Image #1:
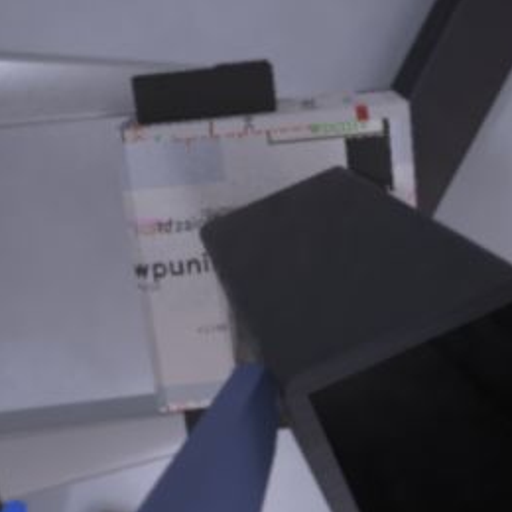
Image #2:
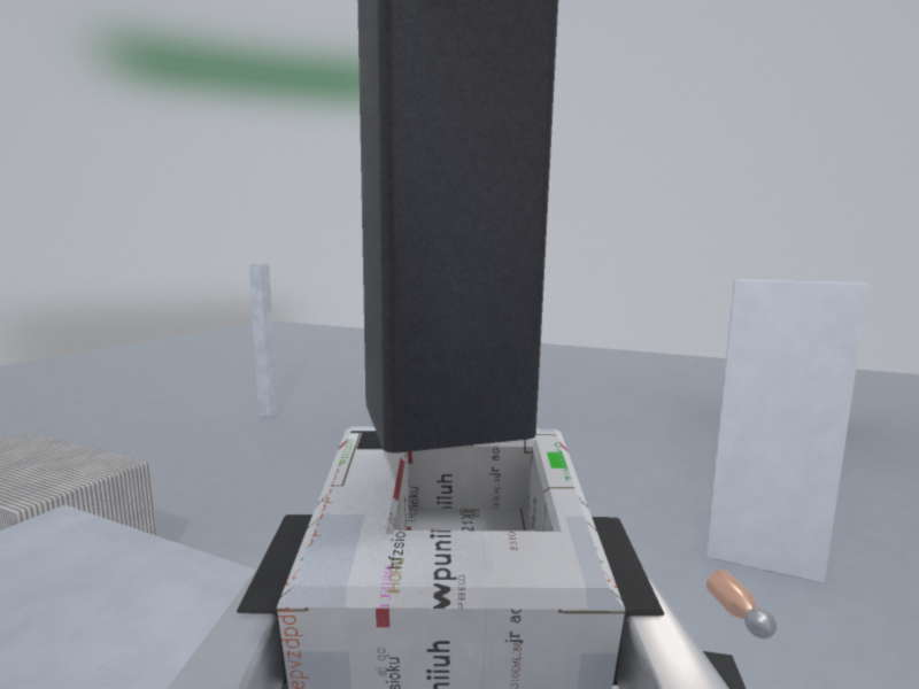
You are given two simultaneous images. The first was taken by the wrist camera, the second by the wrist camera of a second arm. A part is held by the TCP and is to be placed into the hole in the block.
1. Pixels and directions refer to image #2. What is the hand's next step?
Swing the part's rear end 9 deg closer to the camera, pivoting on its tip. Roll it 16 deg clockwise, as seen from its rear end. Move the part 0.6 cm right and 0.1 cm closer to the camera. Then push it straight in.
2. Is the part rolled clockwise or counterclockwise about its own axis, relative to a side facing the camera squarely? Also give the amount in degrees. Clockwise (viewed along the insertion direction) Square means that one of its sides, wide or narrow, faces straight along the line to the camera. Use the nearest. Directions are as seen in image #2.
15 deg counterclockwise
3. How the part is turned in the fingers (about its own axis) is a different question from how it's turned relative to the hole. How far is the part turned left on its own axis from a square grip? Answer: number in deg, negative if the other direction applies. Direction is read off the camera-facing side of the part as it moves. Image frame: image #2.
-19
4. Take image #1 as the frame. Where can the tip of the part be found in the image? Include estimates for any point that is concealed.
x=301, y=269
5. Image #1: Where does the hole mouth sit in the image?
x=300, y=284
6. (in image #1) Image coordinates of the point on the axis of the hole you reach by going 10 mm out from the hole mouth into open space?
x=301, y=295
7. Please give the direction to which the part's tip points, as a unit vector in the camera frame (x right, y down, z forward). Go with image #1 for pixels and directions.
[-0.22, -0.37, 0.90]
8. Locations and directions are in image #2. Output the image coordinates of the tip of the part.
x=444, y=418
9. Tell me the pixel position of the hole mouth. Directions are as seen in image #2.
x=471, y=478
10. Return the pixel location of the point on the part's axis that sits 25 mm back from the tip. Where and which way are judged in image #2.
x=446, y=300
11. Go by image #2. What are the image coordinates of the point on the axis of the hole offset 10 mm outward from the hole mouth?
x=472, y=439
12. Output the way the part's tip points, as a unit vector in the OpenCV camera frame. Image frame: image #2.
[-0.02, 0.98, 0.21]
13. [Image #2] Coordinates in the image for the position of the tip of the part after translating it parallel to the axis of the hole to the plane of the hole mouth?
x=444, y=477
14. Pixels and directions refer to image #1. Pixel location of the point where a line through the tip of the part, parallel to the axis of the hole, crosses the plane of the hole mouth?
x=300, y=254
